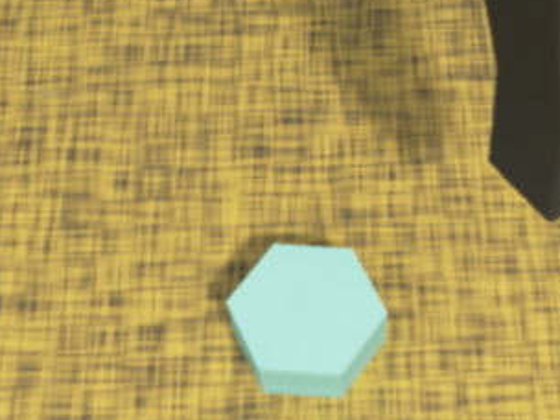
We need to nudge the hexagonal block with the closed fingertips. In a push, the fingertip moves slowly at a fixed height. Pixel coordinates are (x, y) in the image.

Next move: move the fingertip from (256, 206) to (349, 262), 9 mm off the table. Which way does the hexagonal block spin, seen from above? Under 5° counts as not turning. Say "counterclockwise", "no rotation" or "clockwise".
clockwise
